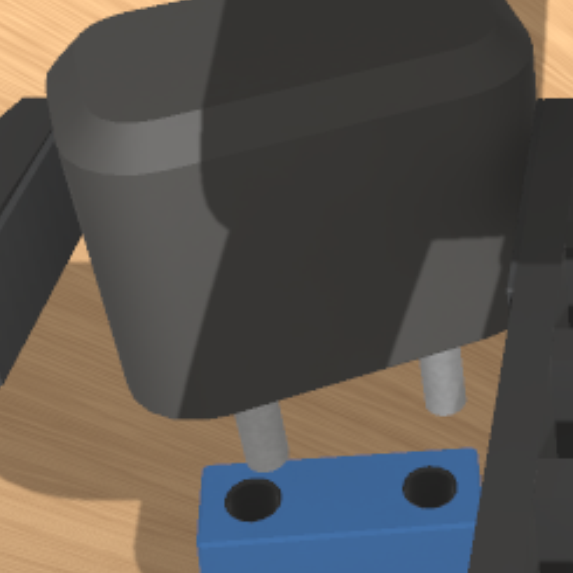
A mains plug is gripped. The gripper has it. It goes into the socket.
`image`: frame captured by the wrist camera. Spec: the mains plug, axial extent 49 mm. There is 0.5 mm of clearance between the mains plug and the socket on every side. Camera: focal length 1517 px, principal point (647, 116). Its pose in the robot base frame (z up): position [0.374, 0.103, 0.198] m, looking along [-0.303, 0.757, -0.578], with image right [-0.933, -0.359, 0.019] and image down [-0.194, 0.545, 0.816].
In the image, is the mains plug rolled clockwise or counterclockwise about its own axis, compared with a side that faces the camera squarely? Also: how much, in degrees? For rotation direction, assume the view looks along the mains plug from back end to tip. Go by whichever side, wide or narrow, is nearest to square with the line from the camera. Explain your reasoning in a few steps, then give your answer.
Across its tip, its midline runs from (248, 466) to (465, 398)
Square to the camera, that would run from (246, 456) to (468, 407)
So it's rolled about 7° counterclockwise
=> Counterclockwise, 7°

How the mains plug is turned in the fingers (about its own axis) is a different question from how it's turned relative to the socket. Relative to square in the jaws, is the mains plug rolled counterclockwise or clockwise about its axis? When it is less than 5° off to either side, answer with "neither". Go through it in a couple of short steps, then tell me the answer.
Across its tip, its midline runs from (248, 466) to (465, 398)
Square in the fingers, that would run from (249, 430) to (469, 432)
So it's rolled about 25° counterclockwise
=> Counterclockwise

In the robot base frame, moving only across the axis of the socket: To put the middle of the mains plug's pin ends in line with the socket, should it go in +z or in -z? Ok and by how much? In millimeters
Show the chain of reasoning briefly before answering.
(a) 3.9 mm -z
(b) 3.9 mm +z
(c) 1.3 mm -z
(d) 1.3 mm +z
Move right ≈ -1.9 mm, along [-0.97, -0.22, -0.12]
Move away from the camera ≈ 1.6 mm, along [0.04, 0.34, -0.94]
z: -1.9 × -0.12 + 1.6 × -0.94 = -1.3 mm
=> c

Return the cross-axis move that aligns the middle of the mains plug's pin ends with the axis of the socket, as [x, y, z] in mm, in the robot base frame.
[1.9, 1.0, -1.3]

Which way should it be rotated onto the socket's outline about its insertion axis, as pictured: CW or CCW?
CW

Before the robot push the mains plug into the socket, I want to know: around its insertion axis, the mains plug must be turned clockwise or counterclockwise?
Clockwise

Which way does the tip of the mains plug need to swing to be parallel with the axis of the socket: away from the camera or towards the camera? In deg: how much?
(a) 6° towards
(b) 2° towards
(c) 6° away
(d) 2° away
d

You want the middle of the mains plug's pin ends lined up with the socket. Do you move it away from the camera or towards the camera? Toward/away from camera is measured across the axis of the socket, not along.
Away

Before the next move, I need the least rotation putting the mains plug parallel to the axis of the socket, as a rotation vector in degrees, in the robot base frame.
[-2, 2, -6]

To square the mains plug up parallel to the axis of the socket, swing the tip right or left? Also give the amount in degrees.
Left, 6°

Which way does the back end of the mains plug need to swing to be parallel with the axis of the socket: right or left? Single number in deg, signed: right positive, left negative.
6

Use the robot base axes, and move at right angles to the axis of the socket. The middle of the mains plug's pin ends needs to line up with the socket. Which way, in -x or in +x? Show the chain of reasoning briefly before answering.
Move right ≈ -1.9 mm, along [-0.97, -0.22, -0.12]
Move away from the camera ≈ 1.6 mm, along [0.04, 0.34, -0.94]
x: -1.9 × -0.97 + 1.6 × 0.04 = 1.9 mm
=> +x

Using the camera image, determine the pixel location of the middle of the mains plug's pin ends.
(359, 431)

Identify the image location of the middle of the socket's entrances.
(342, 493)

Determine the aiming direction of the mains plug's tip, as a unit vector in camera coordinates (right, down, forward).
[0.02, 0.82, 0.57]

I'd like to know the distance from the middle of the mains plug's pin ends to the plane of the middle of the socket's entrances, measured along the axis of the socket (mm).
11.4 mm

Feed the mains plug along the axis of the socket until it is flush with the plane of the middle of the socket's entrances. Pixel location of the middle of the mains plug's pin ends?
(360, 503)
